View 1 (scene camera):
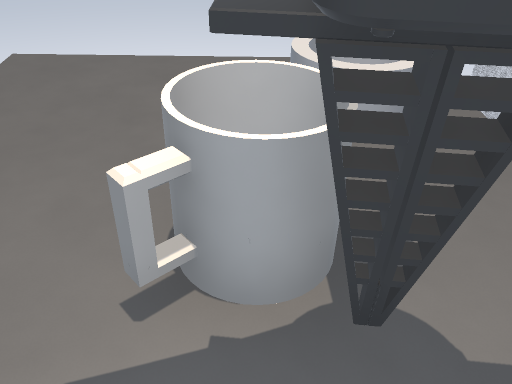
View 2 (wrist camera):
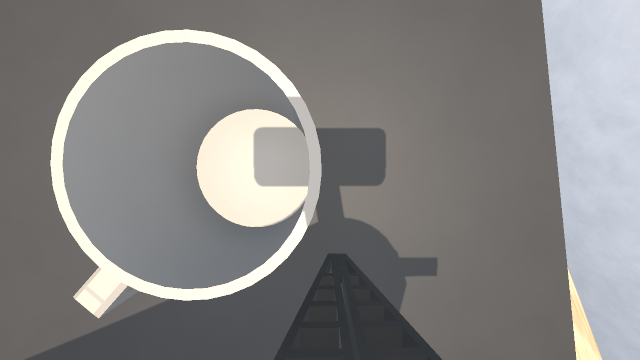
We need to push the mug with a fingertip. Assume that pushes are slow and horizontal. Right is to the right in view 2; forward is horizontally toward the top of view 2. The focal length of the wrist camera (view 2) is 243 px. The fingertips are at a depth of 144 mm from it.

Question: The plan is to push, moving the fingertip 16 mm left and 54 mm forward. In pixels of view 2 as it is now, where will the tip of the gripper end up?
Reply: (309, 166)

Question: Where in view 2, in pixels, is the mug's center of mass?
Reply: (231, 177)

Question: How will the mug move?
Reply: It slides, and turns counterclockwise by about 25° (seen from above).
